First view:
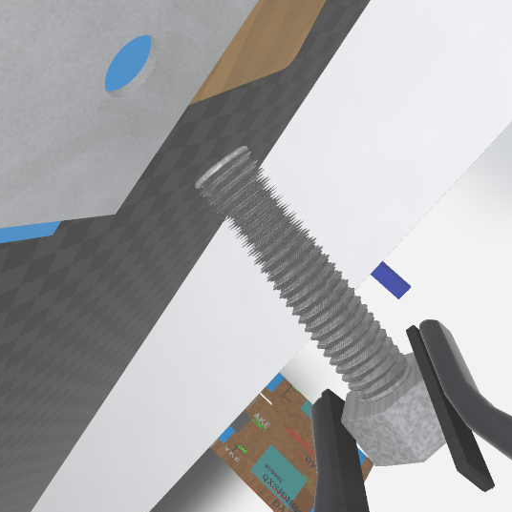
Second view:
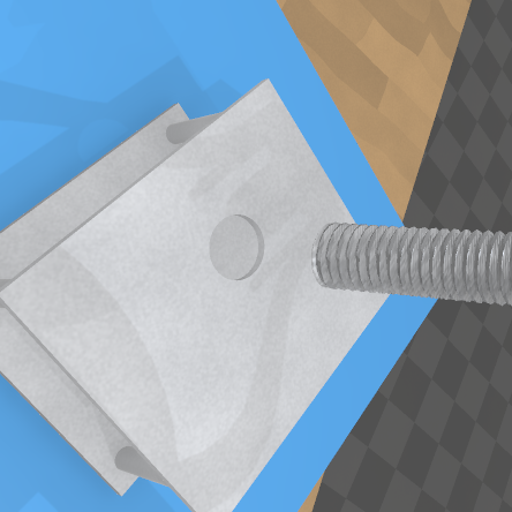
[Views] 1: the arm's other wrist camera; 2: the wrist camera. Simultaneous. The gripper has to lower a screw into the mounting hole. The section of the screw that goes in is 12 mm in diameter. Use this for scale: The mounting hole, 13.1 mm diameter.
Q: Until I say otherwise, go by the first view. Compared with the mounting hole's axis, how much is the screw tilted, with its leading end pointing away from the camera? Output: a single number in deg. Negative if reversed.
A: -12
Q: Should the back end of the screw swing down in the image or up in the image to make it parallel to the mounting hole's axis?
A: up
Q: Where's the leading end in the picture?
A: [219, 165]
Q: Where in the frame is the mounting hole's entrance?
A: [132, 67]
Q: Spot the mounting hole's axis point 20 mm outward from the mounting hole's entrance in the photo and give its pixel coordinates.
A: [210, 137]
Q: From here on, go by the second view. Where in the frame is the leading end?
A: [328, 254]
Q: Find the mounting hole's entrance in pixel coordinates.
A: [237, 247]
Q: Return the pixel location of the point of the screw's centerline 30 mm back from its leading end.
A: [486, 266]
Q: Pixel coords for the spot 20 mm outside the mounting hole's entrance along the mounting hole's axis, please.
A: [304, 244]
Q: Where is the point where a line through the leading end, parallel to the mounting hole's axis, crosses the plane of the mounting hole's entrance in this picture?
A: [245, 256]
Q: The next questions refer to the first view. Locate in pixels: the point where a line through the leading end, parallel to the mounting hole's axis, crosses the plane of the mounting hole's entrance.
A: [125, 80]
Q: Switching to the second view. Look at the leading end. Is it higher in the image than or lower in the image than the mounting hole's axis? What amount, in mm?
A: lower, 1.9 mm
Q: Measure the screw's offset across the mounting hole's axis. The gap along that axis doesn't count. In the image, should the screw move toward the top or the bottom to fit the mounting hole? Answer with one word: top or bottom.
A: top
